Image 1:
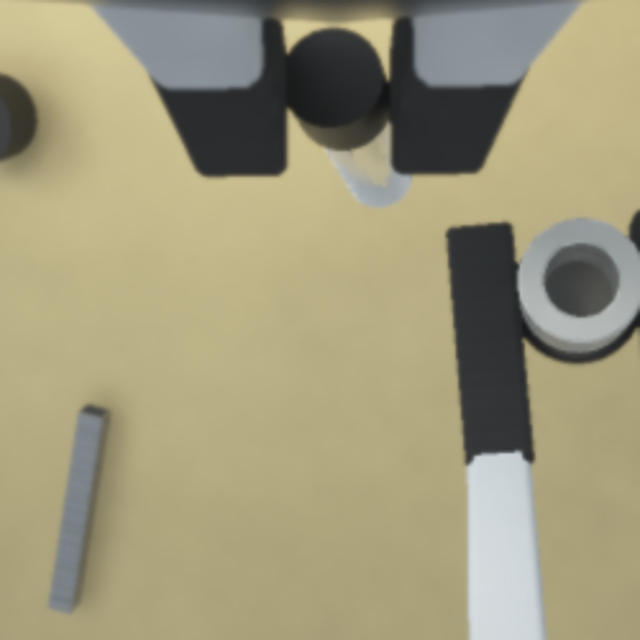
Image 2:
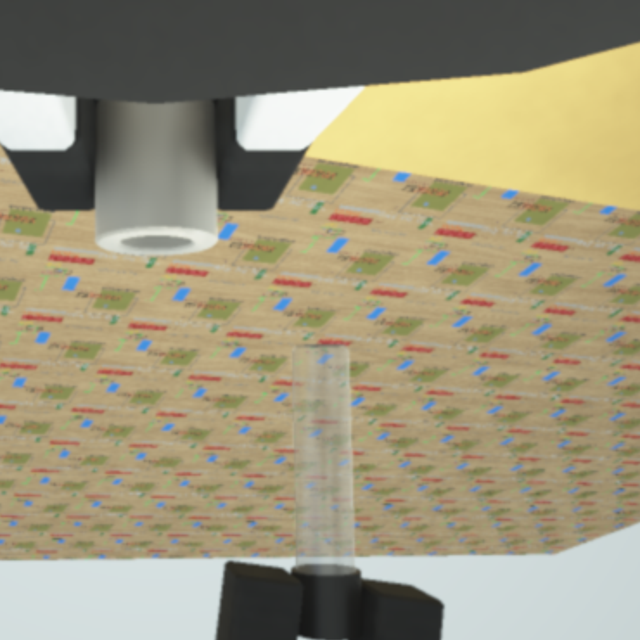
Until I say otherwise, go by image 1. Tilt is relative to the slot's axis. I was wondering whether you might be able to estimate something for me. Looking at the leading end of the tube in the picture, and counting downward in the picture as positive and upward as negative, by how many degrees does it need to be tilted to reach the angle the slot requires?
-2°
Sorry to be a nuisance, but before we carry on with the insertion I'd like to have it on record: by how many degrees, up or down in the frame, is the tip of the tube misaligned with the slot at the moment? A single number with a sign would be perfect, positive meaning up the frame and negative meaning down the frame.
-2°
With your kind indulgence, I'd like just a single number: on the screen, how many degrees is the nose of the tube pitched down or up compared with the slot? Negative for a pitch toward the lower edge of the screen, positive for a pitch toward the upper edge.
-2°
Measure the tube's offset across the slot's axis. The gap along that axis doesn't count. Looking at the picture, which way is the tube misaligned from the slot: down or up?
Up
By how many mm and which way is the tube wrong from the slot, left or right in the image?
25 mm left
